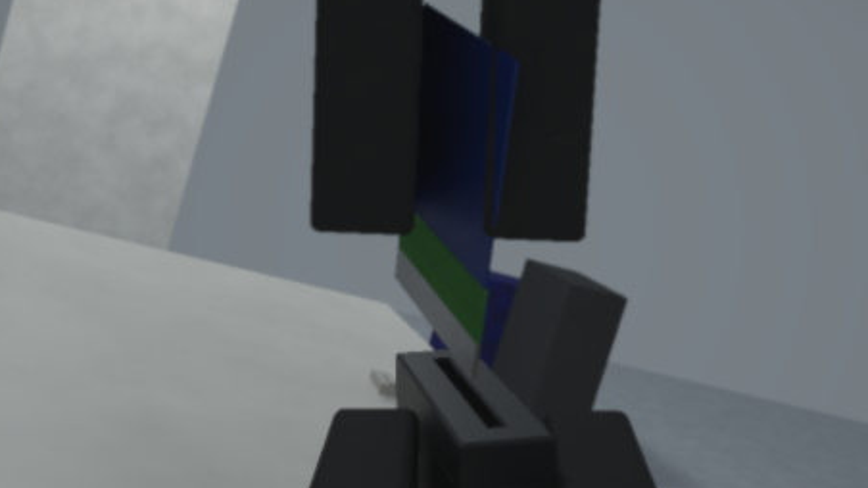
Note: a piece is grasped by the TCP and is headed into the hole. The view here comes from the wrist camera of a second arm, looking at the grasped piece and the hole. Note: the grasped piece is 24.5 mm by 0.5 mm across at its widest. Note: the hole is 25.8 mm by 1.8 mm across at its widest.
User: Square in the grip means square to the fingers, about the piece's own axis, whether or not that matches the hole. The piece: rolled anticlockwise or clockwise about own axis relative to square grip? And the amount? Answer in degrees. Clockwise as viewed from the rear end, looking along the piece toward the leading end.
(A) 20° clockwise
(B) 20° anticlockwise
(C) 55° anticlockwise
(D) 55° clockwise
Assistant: B
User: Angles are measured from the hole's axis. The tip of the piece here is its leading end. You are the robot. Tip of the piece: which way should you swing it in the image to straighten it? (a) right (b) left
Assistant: a
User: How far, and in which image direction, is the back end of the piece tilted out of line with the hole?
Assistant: 6° to the right
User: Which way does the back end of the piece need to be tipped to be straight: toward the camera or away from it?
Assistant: The back end needs to be tipped away from the camera.
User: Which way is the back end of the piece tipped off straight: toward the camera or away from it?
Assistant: The back end is tipped toward the camera.
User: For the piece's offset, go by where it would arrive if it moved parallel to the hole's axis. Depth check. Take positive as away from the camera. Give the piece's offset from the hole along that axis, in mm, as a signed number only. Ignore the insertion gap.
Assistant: -3.5
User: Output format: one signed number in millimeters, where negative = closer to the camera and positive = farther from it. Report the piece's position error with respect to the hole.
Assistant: -3.5
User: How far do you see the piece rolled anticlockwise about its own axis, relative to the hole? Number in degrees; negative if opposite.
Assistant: 8
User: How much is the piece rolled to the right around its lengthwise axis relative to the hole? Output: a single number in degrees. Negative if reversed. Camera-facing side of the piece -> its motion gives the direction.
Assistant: 8
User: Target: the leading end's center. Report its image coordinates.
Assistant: x=431, y=323
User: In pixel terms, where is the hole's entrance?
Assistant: x=466, y=389
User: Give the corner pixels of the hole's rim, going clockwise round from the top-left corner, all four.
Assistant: x=434, y=358, x=448, y=357, x=505, y=425, x=489, y=427
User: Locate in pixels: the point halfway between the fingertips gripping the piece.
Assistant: x=445, y=218
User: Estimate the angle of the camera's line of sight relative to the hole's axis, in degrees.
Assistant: 72
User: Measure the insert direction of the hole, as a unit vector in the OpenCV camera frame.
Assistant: [-0.01, 0.99, 0.17]
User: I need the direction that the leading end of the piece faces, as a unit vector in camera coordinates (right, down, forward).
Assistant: [-0.12, 0.92, 0.37]
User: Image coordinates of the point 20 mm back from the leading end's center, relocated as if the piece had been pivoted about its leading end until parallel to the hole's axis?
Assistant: x=431, y=141
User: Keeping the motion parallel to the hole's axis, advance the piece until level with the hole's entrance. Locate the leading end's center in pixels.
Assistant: x=431, y=398
